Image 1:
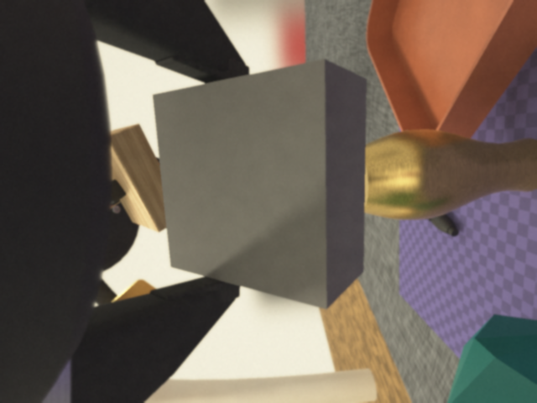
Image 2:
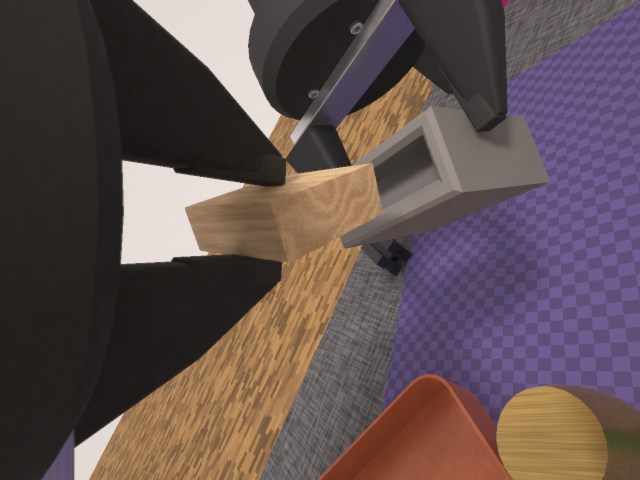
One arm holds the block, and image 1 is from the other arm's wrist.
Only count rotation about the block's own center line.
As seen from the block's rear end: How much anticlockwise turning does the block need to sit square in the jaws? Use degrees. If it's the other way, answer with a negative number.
-1.8
